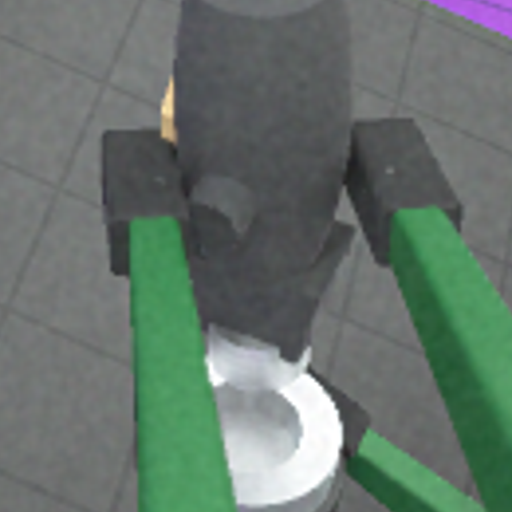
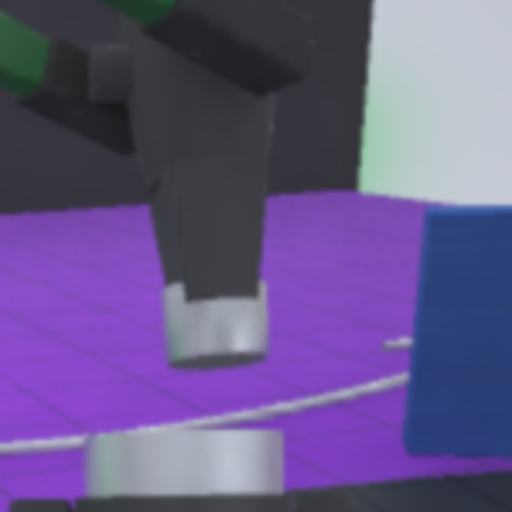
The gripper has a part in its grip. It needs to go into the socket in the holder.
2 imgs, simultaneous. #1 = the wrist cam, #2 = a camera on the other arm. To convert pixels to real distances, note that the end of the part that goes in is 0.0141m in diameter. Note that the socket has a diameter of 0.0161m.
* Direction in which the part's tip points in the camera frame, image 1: [0.14, 0.69, 0.71]
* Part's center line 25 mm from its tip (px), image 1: (259, 234)
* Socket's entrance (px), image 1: (245, 425)
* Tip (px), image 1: (257, 354)
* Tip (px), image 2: (216, 361)
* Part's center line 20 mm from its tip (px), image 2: (208, 218)
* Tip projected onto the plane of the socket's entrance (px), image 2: (218, 435)
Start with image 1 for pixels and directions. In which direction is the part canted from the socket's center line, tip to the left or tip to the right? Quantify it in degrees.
3.9° right
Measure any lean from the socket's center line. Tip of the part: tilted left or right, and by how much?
Right by 3.9°
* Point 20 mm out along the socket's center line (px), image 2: (179, 288)
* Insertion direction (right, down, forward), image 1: [0.07, 0.70, 0.71]
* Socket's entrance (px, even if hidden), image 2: (181, 435)
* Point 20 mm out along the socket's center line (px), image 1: (257, 338)
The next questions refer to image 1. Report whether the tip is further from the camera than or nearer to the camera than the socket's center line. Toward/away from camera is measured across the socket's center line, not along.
Further
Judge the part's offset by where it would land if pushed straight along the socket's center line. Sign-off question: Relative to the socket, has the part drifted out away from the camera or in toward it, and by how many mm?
Out away from the camera, 5.3 mm
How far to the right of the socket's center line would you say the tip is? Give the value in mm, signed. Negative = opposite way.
0.4
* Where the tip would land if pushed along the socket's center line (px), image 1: (252, 396)
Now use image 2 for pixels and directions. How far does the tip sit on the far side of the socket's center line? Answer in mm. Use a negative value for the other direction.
2.1
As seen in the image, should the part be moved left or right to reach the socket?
Left
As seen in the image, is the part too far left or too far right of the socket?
Too far right
